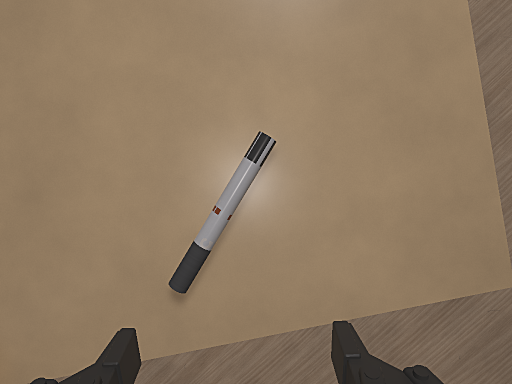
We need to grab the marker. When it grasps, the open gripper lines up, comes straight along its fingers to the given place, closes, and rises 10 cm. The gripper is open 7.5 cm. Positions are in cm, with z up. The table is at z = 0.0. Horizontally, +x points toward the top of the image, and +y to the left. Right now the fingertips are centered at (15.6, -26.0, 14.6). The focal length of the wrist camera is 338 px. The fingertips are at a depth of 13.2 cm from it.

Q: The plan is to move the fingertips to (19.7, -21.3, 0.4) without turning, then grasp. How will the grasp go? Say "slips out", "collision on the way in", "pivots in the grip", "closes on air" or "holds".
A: collision on the way in

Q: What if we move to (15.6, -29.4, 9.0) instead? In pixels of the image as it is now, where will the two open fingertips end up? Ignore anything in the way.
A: (236, 294) and (371, 290)

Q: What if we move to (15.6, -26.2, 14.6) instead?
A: (145, 346) and (338, 339)

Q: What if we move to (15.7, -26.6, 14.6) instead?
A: (155, 344) and (347, 337)
